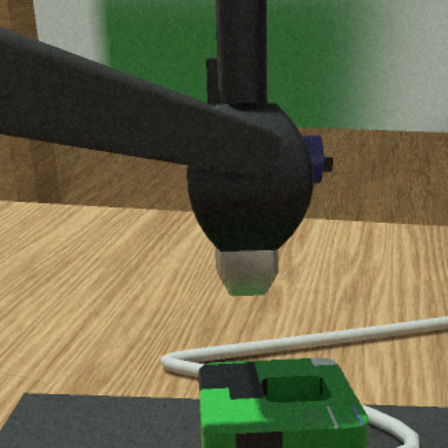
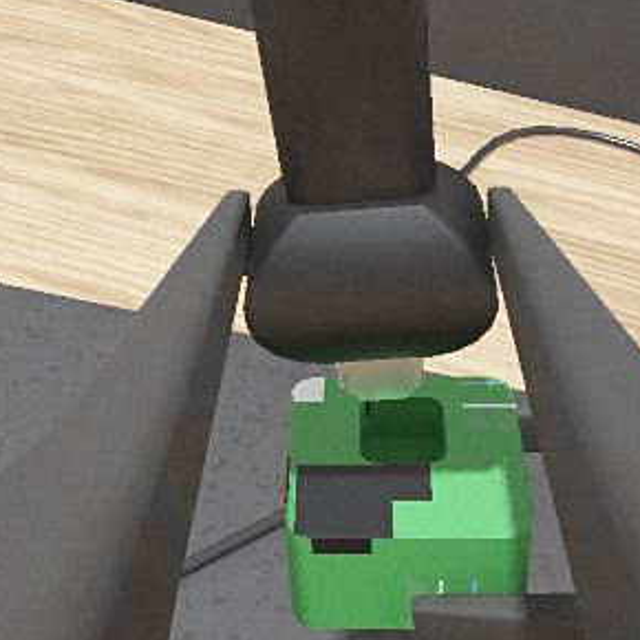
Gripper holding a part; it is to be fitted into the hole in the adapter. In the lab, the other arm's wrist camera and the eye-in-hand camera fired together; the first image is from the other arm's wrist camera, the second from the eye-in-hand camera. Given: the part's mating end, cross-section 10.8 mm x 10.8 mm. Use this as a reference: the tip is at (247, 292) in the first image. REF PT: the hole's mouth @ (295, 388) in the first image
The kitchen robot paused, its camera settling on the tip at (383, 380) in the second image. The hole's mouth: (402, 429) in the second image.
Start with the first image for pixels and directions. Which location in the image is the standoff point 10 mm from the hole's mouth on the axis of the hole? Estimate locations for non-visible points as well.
(296, 338)

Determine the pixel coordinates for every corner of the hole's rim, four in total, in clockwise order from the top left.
(260, 378), (321, 375), (334, 399), (267, 403)

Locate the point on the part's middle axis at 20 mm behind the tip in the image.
(244, 177)

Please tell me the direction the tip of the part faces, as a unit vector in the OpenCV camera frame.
[0.03, 0.94, 0.33]

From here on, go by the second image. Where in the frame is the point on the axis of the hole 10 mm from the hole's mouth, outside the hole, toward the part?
(402, 378)

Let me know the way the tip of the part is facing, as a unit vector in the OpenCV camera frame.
[0.12, 0.85, 0.51]

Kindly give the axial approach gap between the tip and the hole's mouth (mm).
18

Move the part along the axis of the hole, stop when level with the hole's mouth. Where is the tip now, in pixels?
(384, 477)

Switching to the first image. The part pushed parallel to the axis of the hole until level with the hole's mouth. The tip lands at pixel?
(248, 385)

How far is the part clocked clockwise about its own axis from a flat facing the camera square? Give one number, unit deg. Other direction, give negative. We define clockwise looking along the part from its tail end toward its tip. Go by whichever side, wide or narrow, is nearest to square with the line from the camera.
-4

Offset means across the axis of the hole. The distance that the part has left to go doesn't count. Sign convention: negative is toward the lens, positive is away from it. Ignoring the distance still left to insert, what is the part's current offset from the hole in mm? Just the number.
2

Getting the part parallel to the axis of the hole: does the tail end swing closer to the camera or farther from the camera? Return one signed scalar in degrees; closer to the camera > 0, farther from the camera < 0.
5

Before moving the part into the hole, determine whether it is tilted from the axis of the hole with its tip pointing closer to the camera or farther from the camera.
Closer

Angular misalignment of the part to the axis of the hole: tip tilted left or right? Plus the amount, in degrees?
1° right

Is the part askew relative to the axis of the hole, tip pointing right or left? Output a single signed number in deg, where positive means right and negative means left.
1
